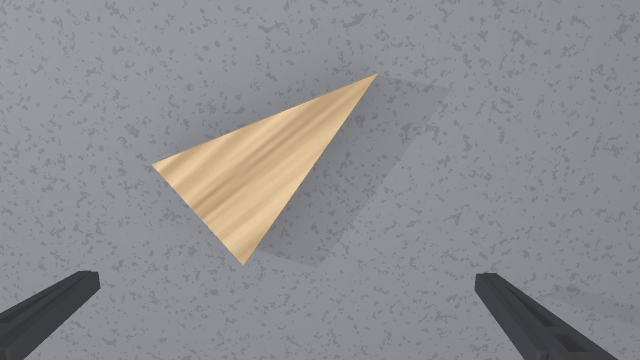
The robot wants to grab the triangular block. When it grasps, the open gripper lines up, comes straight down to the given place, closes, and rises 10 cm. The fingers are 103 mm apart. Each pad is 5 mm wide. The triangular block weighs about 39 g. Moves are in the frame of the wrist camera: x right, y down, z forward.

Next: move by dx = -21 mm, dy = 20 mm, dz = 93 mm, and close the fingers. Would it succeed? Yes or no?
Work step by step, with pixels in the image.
Open fingertips: (158, 274) and (362, 275)
Their height above the table: 9 mm
Way in: clear.
Between the pads: nothing. They close 8 mm to the side of it.
Answer: No

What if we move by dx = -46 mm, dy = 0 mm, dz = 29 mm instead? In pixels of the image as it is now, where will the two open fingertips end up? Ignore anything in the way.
(14, 258) and (309, 260)

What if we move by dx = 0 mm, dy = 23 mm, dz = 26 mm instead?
(141, 329) and (445, 330)
